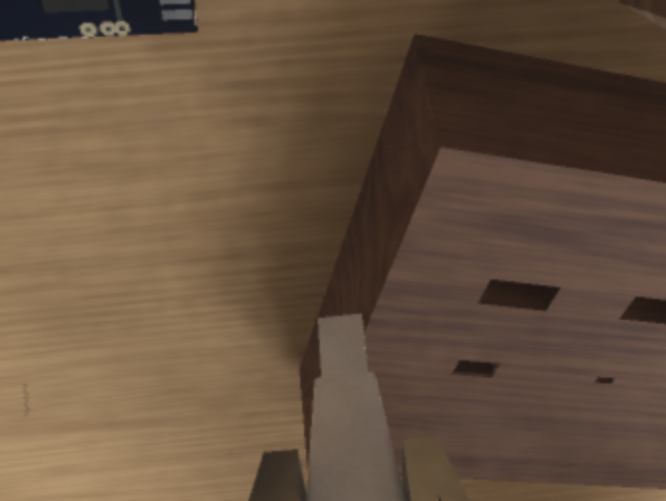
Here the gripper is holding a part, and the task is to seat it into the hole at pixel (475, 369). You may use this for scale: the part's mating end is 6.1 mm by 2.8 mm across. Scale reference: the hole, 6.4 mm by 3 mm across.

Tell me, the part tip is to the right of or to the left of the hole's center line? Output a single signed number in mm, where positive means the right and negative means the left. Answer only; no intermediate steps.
-18
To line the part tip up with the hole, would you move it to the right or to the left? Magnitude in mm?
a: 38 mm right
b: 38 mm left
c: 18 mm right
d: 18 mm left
c
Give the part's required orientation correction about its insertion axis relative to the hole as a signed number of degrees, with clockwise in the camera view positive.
20°
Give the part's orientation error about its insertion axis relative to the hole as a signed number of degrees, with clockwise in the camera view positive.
-20°
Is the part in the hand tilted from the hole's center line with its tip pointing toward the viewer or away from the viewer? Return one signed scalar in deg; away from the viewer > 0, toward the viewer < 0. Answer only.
1
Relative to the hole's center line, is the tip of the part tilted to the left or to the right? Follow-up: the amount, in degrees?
Right, 1°
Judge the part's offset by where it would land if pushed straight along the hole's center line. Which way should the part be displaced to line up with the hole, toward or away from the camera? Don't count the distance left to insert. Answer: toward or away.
away
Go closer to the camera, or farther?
Farther.
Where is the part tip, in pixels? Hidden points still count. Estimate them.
(340, 322)
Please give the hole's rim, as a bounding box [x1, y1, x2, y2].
[453, 361, 497, 376]
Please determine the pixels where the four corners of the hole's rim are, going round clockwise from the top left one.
(460, 361), (497, 364), (490, 376), (453, 373)
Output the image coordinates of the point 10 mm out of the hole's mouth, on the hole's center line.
(487, 421)
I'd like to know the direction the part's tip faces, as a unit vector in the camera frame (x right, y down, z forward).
[-0.08, -0.81, 0.59]
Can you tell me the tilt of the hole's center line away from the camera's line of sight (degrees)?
54°
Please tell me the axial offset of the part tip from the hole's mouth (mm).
2 mm
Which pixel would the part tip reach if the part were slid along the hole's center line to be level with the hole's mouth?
(339, 313)
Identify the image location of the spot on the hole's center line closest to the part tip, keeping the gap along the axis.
(477, 377)
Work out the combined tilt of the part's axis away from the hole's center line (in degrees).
2°
